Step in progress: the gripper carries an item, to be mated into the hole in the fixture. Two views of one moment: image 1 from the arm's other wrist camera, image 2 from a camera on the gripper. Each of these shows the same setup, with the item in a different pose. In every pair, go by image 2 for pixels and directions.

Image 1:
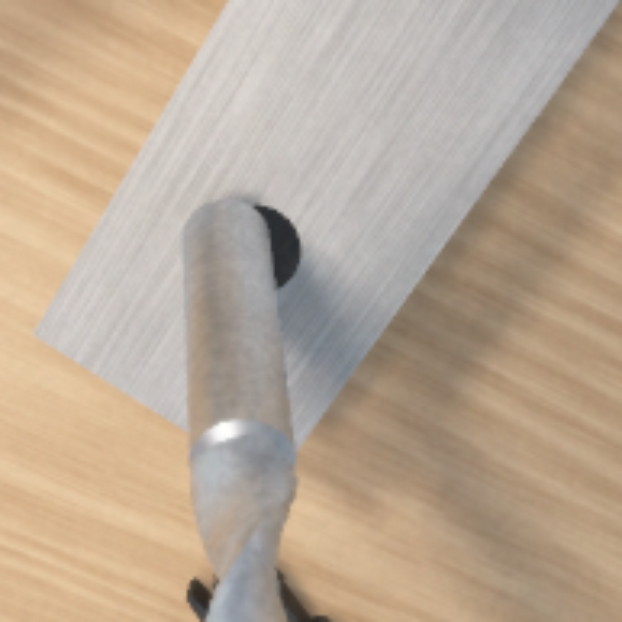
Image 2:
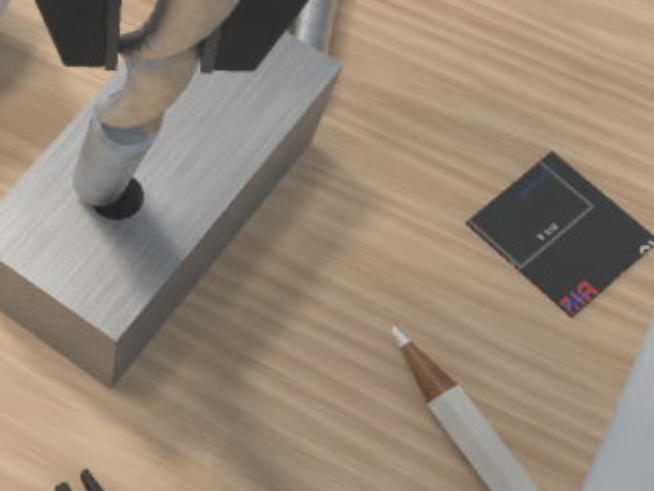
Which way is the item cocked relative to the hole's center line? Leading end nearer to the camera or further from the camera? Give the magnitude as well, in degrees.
further, 20°
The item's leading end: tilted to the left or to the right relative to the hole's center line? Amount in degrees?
left, 6°
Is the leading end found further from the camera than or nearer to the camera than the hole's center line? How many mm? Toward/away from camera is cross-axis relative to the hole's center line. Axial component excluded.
further, 3 mm
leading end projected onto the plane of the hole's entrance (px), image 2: x=98, y=185
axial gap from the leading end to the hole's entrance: 2 mm

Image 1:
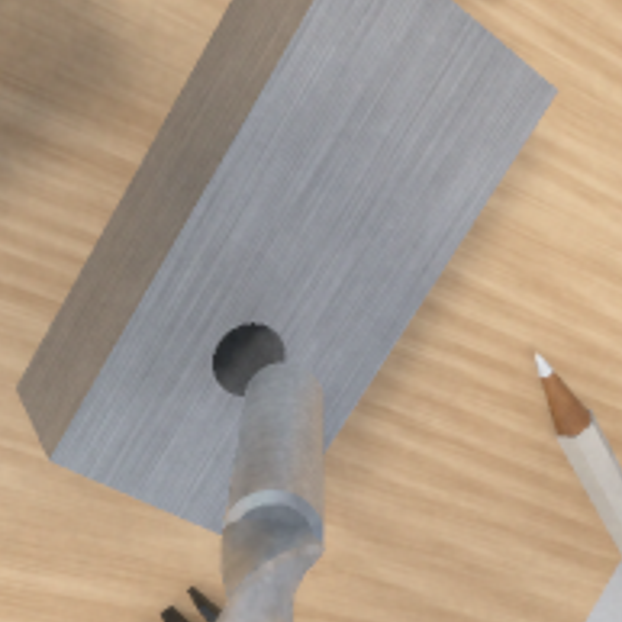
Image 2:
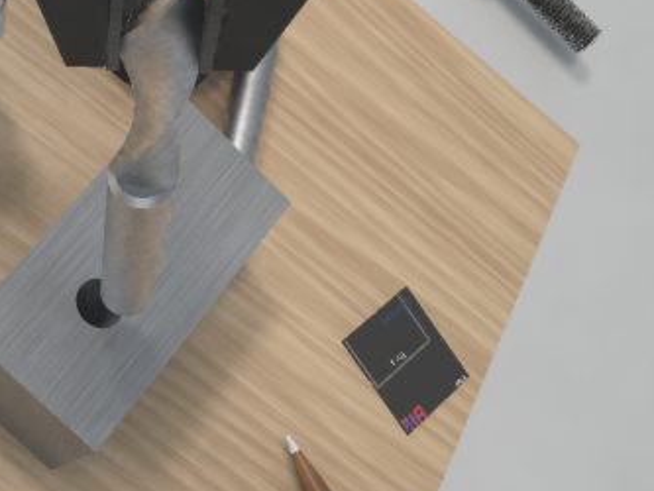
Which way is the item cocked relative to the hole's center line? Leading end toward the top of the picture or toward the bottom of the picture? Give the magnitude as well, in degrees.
down, 5°
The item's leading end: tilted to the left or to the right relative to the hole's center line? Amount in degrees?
right, 21°
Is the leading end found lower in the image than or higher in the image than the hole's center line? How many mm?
lower, 2 mm
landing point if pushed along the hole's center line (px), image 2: x=104, y=310
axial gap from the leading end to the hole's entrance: 13 mm
